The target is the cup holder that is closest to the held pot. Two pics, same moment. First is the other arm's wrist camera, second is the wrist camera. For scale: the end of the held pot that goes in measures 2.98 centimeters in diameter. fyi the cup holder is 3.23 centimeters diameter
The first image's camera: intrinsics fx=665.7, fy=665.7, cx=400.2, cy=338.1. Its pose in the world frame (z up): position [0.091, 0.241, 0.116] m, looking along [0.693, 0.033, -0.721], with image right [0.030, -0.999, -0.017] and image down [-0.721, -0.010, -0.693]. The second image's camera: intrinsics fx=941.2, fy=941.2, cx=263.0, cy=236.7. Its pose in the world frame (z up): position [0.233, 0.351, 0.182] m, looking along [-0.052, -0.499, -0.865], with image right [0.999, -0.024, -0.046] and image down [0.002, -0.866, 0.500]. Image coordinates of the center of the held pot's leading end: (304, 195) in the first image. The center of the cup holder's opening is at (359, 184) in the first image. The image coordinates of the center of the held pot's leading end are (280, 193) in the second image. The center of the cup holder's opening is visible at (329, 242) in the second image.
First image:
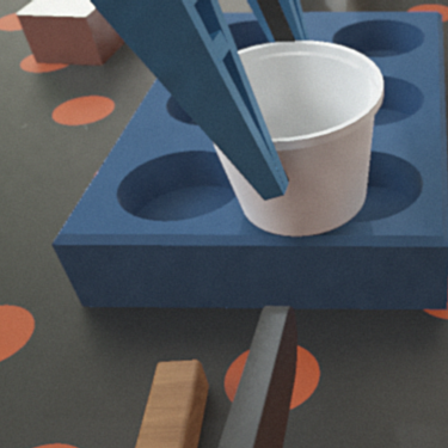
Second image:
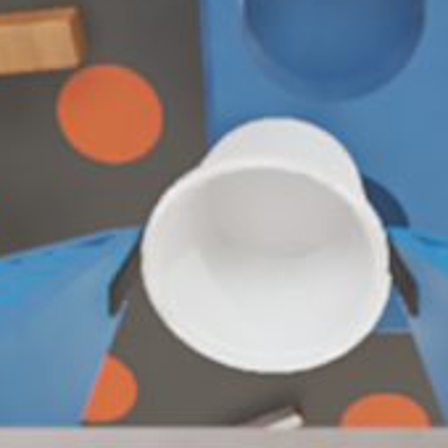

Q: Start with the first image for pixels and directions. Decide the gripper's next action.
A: Tilt the held pot's rear end 3 degrees further from the camera, pivoting on its leading end. Shift the held pot 13.9 mm to the right and 7.2 mm further from the camera. Then guide it straight in.
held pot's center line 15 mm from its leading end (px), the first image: (295, 140)
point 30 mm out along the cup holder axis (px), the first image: (351, 67)
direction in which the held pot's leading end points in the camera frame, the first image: [0.02, 0.65, 0.76]
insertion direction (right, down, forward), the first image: [0.02, 0.69, 0.72]
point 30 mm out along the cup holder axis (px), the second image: (331, 332)
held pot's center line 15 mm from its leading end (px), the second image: (272, 232)
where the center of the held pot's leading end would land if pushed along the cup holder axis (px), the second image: (280, 185)
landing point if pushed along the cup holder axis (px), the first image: (305, 205)
